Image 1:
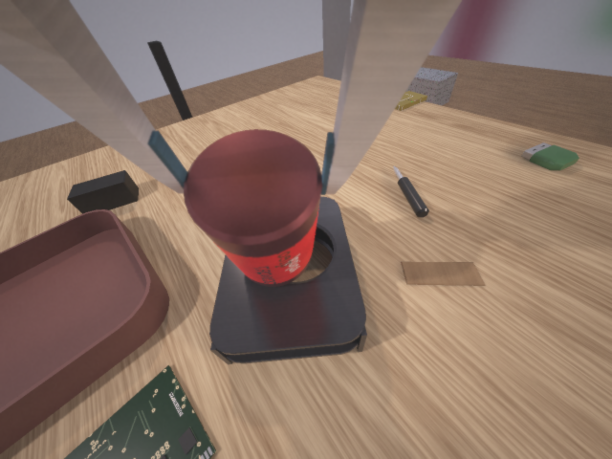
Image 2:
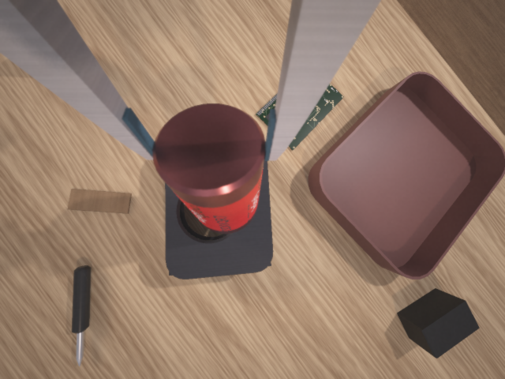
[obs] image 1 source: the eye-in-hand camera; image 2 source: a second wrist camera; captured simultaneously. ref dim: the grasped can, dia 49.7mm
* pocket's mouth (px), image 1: (297, 248)
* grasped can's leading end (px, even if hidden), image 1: (274, 249)
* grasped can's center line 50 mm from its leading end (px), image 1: (264, 216)
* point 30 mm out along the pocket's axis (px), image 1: (291, 218)
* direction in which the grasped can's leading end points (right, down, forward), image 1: [-0.01, 0.43, 0.90]
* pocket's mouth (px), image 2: (210, 209)
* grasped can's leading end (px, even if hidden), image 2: (227, 203)
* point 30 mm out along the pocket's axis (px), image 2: (206, 211)
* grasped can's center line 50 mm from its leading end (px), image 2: (218, 175)
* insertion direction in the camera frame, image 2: [-0.11, 0.11, 0.99]
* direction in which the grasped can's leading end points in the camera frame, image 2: [-0.01, 0.43, 0.90]
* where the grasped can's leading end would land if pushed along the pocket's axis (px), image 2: (227, 203)
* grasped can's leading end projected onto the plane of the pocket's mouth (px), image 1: (276, 256)
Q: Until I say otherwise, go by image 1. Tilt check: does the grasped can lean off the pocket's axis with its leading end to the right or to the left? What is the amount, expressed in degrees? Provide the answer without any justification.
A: left, 1 degree
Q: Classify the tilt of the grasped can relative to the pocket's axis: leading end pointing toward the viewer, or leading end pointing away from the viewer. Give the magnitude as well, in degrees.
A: away, 20 degrees
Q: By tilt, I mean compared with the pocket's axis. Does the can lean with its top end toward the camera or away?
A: toward
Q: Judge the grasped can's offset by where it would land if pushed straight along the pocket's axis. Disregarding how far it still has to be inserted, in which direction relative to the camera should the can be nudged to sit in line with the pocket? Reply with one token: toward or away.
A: away
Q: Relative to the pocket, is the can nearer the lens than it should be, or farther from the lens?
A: Nearer
